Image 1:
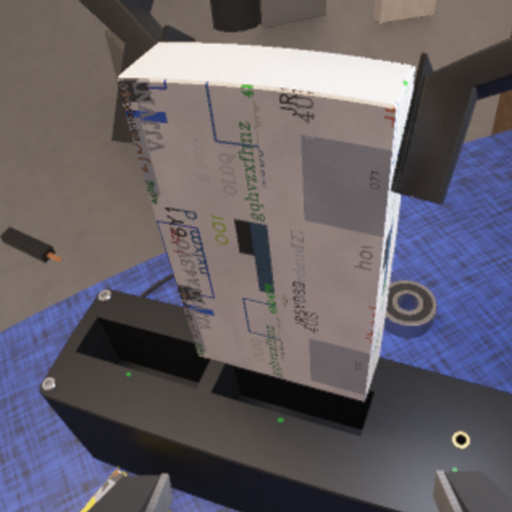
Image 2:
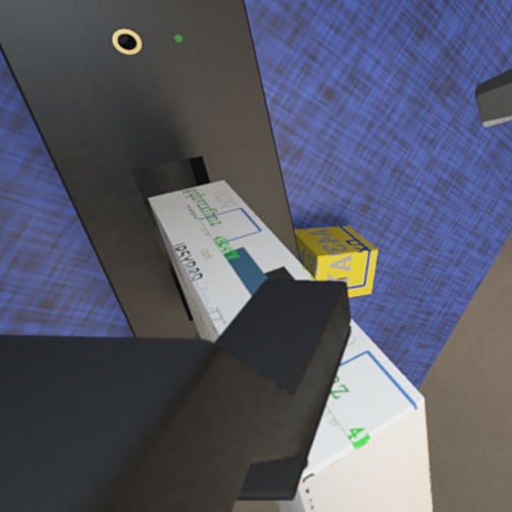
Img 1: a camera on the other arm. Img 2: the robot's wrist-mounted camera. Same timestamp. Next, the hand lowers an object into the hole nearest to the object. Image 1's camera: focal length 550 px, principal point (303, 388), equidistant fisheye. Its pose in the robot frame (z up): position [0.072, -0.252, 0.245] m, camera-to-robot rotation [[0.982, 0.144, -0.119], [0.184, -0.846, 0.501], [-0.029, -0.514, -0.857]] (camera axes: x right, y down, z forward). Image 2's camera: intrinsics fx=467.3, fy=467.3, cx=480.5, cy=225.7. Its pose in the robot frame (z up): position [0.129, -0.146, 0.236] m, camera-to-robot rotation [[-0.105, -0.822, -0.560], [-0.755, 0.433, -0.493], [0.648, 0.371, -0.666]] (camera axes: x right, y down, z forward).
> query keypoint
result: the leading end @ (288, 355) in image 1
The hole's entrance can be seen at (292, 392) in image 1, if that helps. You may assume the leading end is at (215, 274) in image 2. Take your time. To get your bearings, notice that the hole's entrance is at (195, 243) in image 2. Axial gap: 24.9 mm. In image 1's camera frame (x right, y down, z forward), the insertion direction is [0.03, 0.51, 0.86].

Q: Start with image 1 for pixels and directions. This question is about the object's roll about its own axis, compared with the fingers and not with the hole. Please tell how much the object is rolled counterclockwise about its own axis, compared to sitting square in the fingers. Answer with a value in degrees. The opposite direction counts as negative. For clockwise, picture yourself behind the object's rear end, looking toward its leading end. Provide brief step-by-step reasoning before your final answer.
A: Across its leading end, its midline runs from (211, 335) to (371, 378)
Square in the fingers, that would run from (213, 332) to (370, 381)
So it's rolled about 3° counterclockwise
Answer: 3

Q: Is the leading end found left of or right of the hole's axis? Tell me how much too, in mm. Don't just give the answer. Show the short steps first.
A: Leading end at (288, 355), hole at (292, 392)
Gap along the axis ≈ 24.9 mm
Pushed straight in, it lands at (291, 392)
Its miss has a component of 0.2 px left
Scale that way ≈ 2.62 px/mm
Offset = 0.2 / 2.62 = 0.1 mm
Answer: left, 0.1 mm
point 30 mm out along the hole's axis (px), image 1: (287, 346)
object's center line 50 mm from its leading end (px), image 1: (278, 252)
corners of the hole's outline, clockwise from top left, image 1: (230, 352), (374, 391), (360, 436), (210, 392)
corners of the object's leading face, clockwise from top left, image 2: (150, 197), (221, 180), (264, 332), (209, 356)
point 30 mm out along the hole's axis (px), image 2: (219, 281)
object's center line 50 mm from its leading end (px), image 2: (270, 364)
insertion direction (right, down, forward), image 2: [-0.65, -0.37, 0.67]
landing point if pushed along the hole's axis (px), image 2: (196, 243)
